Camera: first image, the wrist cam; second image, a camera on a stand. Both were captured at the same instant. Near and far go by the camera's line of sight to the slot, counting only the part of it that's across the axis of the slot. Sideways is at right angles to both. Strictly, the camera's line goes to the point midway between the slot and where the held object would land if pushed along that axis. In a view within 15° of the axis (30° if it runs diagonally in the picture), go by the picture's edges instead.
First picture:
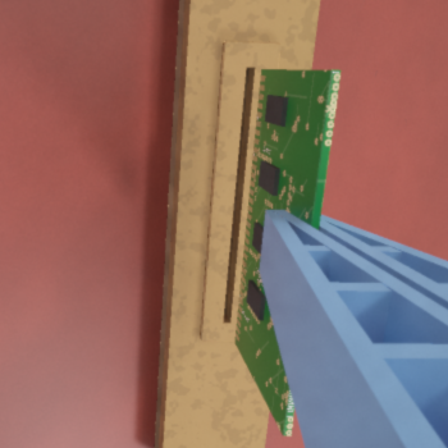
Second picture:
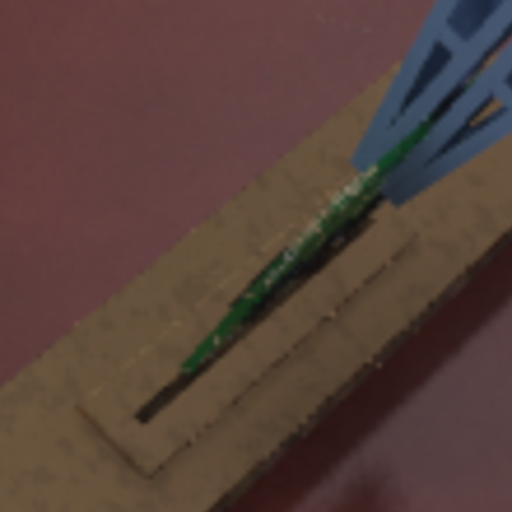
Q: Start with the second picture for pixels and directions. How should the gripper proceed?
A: It's lined up and straight, so guide it straight in.
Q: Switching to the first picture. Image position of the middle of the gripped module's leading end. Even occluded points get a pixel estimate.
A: (250, 215)
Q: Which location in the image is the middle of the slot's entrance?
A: (238, 203)
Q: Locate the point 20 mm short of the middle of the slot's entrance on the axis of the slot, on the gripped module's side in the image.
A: (259, 223)
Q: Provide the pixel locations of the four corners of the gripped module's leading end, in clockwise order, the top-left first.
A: (260, 75), (267, 75), (240, 337), (234, 337)
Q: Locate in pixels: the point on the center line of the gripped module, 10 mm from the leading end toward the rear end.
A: (261, 226)
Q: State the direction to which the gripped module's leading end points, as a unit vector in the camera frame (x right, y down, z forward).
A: [-0.06, -0.29, 0.95]
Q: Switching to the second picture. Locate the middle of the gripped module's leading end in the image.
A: (302, 267)
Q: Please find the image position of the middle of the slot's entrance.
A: (259, 314)
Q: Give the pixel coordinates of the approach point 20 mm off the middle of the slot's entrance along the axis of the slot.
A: (331, 236)
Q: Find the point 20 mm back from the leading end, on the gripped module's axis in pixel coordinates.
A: (376, 187)
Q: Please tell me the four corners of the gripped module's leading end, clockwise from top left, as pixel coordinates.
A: (182, 364), (405, 171), (412, 178), (190, 372)
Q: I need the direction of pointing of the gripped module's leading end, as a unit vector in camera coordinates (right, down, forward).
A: [-0.53, 0.54, 0.65]
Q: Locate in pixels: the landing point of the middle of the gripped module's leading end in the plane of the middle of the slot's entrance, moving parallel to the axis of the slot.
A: (260, 313)
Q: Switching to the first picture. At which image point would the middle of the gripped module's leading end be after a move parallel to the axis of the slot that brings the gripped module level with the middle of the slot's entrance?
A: (237, 204)
